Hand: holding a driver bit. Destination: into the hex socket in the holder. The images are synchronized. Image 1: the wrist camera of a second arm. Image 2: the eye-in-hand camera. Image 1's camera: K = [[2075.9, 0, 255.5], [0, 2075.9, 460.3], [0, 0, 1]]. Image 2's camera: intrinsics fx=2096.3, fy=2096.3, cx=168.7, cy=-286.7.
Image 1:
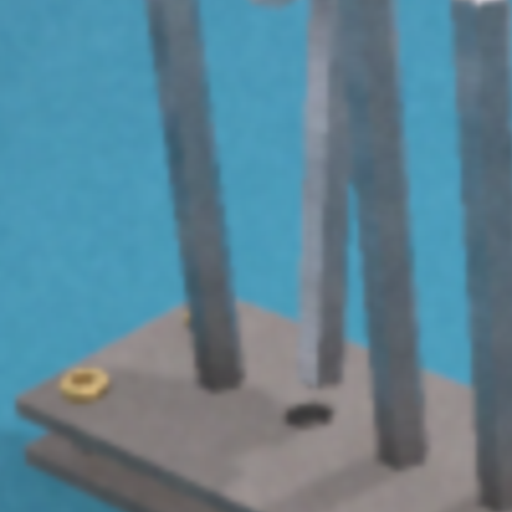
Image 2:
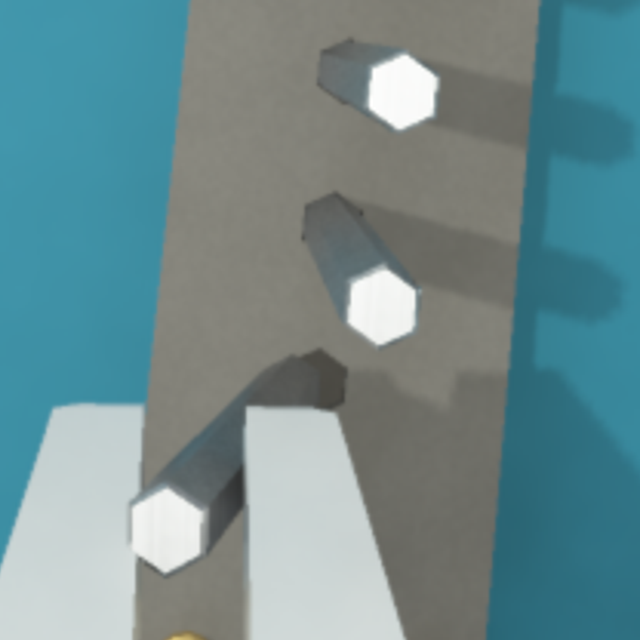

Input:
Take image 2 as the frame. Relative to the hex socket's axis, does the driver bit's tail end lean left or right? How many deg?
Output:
9.5 degrees left

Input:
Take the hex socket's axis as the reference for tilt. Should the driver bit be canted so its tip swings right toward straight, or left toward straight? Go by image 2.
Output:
Left

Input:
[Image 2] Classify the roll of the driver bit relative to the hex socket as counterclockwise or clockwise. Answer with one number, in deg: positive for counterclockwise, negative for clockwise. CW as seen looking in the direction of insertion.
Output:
5.5

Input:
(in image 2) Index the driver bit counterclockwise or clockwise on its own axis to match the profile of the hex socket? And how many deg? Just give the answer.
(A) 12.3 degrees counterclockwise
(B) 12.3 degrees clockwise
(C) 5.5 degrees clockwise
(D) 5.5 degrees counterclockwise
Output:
C

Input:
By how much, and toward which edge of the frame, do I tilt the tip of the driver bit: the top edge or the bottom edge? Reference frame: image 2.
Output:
1.6° toward the top edge

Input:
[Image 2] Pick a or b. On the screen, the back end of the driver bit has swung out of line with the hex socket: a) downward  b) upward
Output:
b

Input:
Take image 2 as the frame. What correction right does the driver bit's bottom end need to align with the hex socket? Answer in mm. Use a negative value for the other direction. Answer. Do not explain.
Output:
2

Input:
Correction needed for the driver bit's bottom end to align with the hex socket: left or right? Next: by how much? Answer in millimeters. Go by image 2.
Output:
2 mm right

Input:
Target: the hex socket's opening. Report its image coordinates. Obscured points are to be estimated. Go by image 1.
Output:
[308, 416]

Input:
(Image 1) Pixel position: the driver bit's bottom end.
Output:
[320, 379]

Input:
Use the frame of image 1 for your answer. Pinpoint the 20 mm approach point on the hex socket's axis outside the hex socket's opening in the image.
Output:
[290, 241]

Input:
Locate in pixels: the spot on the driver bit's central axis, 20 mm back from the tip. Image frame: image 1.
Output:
[327, 192]

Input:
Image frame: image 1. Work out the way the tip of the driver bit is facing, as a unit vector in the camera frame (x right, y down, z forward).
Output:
[-0.02, 0.90, 0.44]

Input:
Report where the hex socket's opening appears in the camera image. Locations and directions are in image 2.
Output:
[316, 382]

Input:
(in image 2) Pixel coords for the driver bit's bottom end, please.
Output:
[292, 386]

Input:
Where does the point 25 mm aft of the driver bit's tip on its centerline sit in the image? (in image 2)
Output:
[248, 436]

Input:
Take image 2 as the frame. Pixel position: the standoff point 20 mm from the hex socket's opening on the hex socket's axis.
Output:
[331, 429]

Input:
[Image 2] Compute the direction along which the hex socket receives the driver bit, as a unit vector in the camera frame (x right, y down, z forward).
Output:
[0.02, 0.14, 0.99]

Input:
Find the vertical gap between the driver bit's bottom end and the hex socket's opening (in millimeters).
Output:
3

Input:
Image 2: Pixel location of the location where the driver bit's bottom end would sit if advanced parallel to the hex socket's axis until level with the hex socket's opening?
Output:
[291, 379]

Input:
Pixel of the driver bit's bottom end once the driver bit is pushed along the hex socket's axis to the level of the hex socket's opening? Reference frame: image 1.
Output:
[323, 407]

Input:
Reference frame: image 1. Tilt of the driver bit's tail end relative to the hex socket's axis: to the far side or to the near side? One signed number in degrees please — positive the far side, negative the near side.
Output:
6.3

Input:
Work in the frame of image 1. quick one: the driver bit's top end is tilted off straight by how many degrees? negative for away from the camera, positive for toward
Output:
-6.3°
